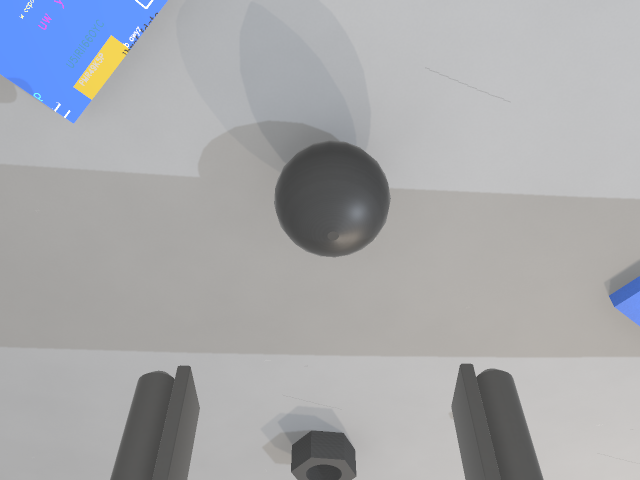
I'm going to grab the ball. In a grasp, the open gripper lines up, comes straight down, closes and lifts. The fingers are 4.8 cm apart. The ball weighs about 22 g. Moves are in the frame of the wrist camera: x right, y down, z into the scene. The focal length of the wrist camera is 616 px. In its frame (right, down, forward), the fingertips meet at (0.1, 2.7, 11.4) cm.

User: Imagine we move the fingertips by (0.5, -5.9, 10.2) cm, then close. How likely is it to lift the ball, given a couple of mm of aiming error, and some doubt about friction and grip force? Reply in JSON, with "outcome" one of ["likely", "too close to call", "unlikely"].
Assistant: {"outcome": "too close to call"}

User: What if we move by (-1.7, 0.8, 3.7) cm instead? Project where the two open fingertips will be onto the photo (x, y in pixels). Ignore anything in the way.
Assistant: (157, 384) and (353, 383)
